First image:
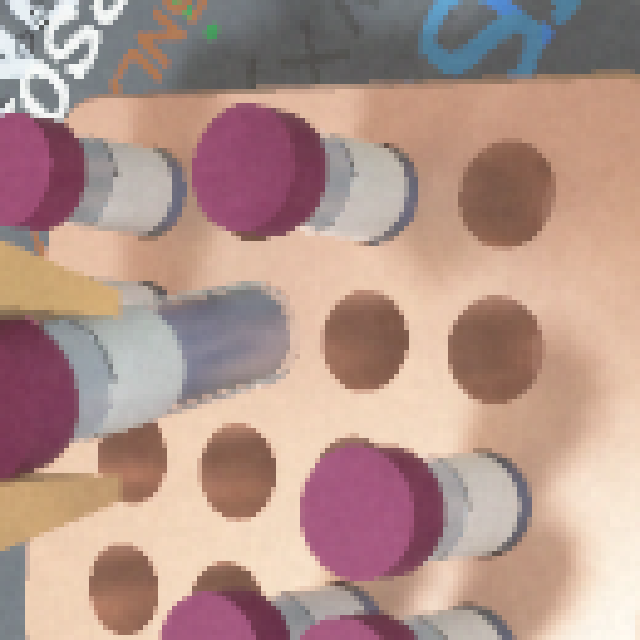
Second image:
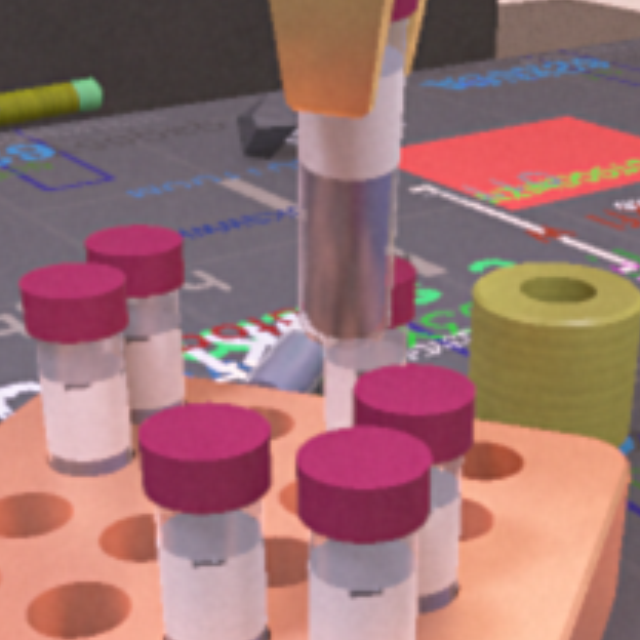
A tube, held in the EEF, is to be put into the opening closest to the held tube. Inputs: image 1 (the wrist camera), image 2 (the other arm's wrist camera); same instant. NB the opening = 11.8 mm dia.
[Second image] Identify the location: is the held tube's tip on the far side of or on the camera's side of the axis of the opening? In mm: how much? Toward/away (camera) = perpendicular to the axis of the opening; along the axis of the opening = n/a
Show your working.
The second image: tip at (343, 325), opening at (323, 496)
The first image: tip at (258, 332), opening at (364, 341)
Let g be the gap along the axis, d the offset away from the second image's camera, and s the offset to the right in the second image
s ≈ 2.7 mm
In the second image it looks 20.6 mm out along the axis: 0.87 g + 0.48 d = 20.6
In the first image it looks -0.1 mm across the axis (down is positive): -0.94 d - 0.35 s = -0.1
Solving: g = 24.2 mm, d = -0.9 mm
=> Camera's side, 0.9 mm
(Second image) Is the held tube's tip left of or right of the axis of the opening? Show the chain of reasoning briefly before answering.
Tip at (343, 325), opening at (323, 496)
Gap along the axis ≈ 24.0 mm
Pushed straight in, it lands at (344, 500)
Its miss has a component of 20.5 px right
Scale that way ≈ 7.72 px/mm
Offset = 20.5 / 7.72 = 2.7 mm
=> Right
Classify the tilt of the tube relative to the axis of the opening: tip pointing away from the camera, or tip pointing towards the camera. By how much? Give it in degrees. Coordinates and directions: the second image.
Away, 11°
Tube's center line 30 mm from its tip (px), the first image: (81, 377)
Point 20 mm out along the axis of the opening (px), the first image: (260, 333)
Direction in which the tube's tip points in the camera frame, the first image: [0.55, -0.16, 0.82]
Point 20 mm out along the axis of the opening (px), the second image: (322, 354)
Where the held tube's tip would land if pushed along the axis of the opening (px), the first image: (384, 341)
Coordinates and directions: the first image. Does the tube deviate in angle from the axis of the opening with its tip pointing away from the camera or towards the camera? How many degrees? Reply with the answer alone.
Away, 5°
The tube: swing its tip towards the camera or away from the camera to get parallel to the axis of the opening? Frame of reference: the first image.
Towards
